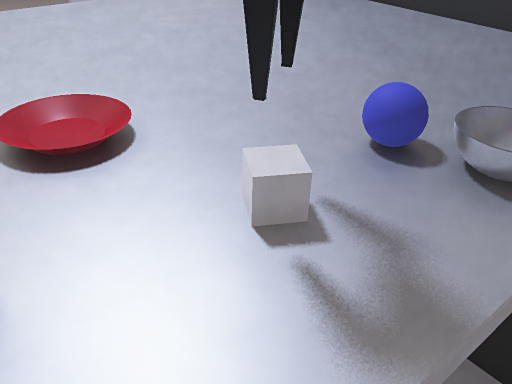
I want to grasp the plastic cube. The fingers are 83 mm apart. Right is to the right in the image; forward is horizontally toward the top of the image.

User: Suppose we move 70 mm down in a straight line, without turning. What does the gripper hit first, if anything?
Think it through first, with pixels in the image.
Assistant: Path of the gripper's tip: (274, 81) to (271, 152)
Height above the table: 113 mm to 43 mm
After 61 mm, a finger hits the plastic cube at (263, 165).
Answer: The plastic cube
